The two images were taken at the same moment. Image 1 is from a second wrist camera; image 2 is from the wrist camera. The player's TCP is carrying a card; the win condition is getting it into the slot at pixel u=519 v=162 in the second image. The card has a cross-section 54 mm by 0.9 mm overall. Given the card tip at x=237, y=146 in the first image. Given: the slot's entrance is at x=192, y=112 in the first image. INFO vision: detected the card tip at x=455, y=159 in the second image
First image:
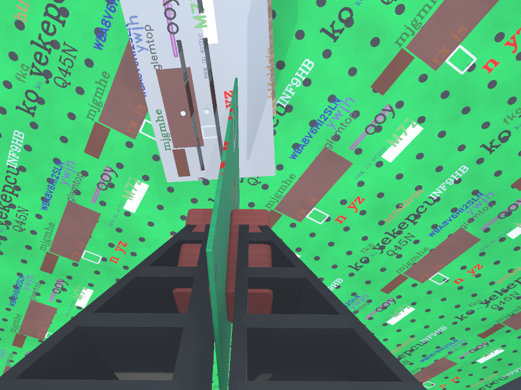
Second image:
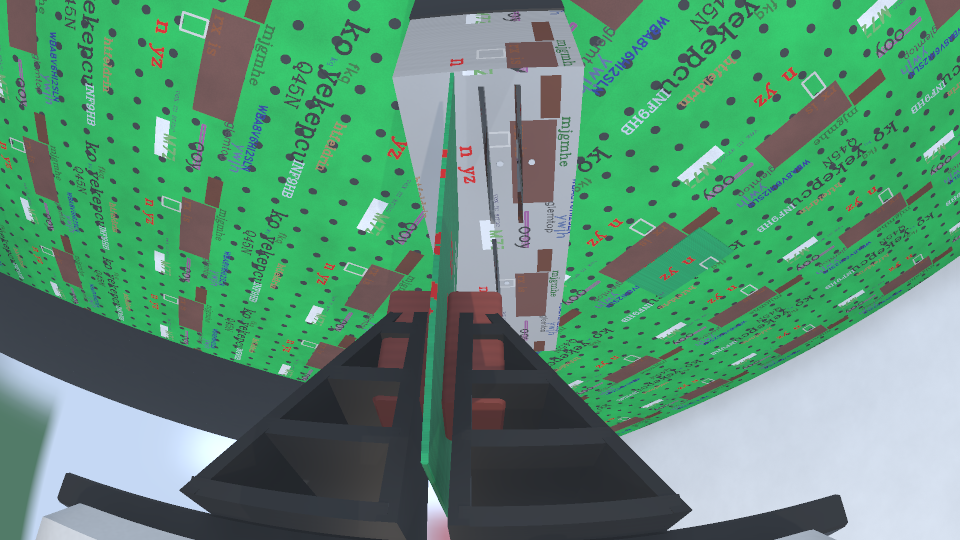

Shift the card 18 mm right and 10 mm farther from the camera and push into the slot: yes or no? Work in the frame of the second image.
No. Twist the card 5° counterclockwise, as seen from its back end. Then make that move, and slide it straight in.
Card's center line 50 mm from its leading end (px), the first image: x=229, y=229
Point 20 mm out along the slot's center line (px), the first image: x=183, y=133
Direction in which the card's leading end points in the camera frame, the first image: [0.00, -0.57, 0.82]
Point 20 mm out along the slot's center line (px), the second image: x=523, y=209
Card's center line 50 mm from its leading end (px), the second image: x=446, y=319
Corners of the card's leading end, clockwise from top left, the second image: x=450, y=77, x=454, y=77, x=458, y=222, x=455, y=222
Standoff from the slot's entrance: 11 mm
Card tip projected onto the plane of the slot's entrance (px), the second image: x=456, y=135
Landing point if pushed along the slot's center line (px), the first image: x=238, y=135
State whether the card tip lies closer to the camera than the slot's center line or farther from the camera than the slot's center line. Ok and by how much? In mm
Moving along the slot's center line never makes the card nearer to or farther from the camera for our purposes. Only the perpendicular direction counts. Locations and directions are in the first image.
Farther, 5 mm
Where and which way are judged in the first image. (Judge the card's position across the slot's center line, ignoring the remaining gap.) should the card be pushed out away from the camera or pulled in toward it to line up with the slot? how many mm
pulled in toward the camera, 5 mm
